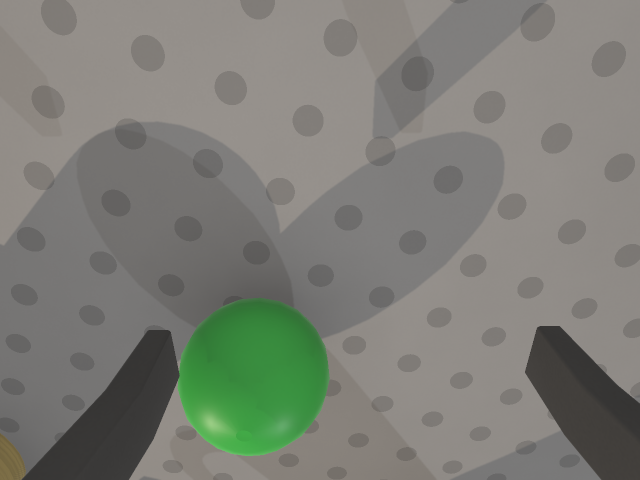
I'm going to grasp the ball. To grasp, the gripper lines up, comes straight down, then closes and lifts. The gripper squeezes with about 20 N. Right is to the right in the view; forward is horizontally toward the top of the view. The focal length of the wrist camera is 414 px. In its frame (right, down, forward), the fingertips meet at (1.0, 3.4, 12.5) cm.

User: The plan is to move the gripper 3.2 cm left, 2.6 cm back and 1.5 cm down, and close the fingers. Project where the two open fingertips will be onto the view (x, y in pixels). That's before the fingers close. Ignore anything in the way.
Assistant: (108, 383) and (405, 380)

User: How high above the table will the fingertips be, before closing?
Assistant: 3.2 cm

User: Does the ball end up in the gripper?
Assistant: Yes.

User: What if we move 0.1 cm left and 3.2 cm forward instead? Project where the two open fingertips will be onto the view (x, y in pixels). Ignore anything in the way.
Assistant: (154, 261) and (554, 257)

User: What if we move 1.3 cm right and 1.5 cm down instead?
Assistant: (227, 324) and (548, 320)
